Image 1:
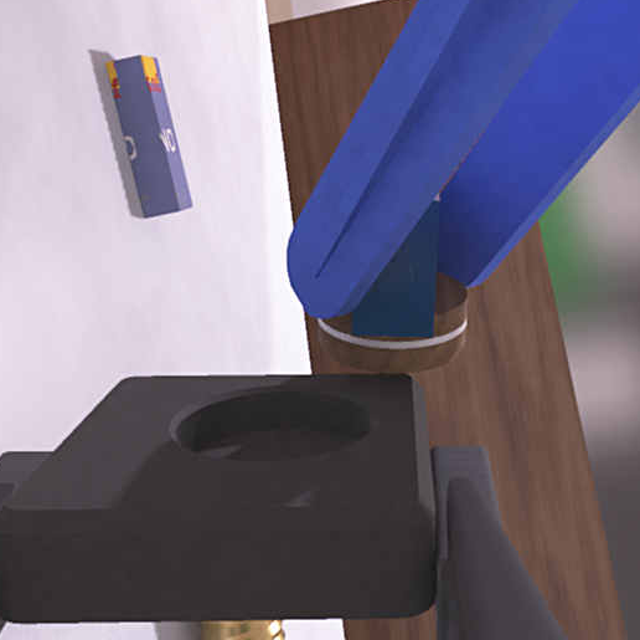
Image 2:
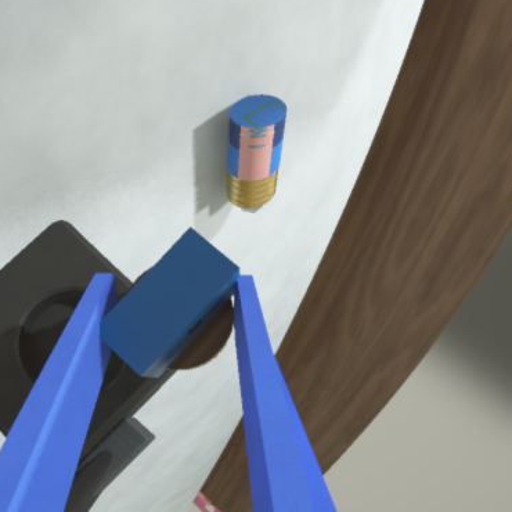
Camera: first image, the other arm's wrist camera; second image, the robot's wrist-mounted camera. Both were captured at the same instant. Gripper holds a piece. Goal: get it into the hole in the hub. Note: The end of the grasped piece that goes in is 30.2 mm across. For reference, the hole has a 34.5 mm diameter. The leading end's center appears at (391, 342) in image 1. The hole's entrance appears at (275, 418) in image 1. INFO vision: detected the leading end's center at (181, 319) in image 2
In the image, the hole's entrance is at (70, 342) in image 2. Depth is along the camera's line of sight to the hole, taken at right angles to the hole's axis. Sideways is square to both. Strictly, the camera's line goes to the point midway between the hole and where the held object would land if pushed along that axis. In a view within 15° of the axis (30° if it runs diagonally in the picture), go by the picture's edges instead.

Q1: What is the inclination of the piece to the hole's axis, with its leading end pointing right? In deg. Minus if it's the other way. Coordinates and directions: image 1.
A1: -1.8

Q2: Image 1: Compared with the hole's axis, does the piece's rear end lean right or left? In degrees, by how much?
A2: right, 1.8 degrees

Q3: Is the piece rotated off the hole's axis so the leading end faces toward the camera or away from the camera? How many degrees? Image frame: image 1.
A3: away, 8.0 degrees

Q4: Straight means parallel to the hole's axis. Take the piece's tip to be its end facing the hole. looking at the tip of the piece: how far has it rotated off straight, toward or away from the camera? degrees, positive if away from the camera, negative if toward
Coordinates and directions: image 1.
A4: +8.0°

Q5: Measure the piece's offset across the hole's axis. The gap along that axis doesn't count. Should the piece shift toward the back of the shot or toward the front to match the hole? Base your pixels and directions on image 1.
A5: Toward the front
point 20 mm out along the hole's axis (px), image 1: (271, 308)
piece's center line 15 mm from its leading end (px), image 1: (393, 274)
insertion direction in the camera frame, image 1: [0.01, 0.98, 0.20]
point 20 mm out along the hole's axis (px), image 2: (52, 326)
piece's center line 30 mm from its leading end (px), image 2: (168, 303)
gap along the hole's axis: 5.6 mm
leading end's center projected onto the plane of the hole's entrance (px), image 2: (182, 323)
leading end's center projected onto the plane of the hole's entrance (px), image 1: (391, 368)

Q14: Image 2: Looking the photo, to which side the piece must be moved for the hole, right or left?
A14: Left
